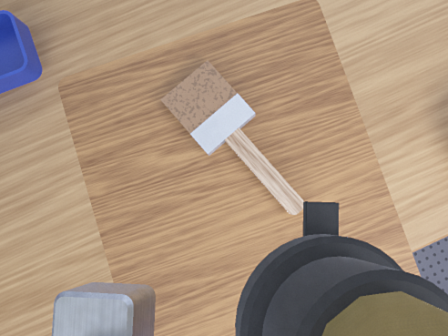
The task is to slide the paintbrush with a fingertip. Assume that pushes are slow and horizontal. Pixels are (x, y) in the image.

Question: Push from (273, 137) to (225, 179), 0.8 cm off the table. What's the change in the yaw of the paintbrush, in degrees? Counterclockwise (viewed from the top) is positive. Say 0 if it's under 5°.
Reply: -37
